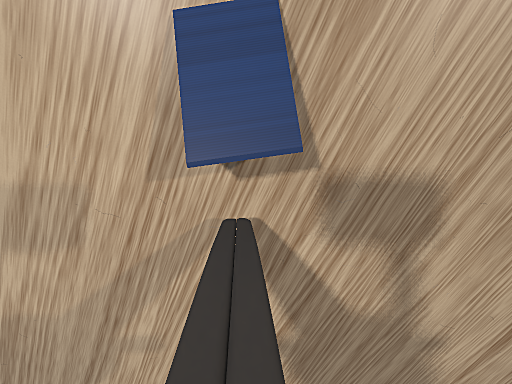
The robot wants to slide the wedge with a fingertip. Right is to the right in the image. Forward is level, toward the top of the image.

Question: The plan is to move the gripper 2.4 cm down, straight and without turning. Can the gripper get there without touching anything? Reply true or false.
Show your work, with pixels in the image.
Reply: Path of the gripper's tip: [236, 220] to [238, 202]
Height above the table: 1.1 cm to -1.3 cm
After 1.0 cm, a finger hits the table at [240, 214].
Answer: false

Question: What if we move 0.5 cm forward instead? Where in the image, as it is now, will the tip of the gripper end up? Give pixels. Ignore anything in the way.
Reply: [236, 211]
